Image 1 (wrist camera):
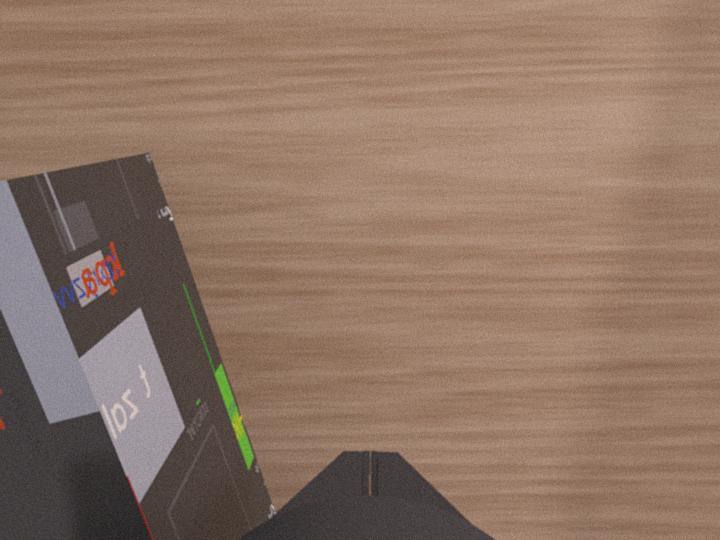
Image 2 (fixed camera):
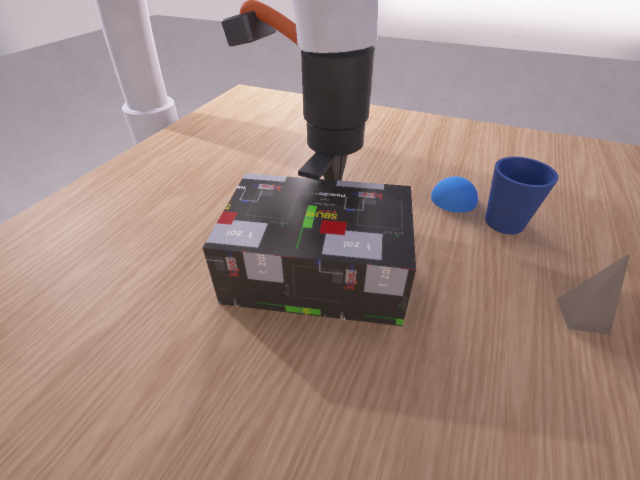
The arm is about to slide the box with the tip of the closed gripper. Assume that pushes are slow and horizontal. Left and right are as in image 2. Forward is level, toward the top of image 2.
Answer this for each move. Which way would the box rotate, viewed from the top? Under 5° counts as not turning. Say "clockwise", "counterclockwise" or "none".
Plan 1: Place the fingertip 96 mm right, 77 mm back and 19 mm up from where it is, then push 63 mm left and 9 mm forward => counterclockwise
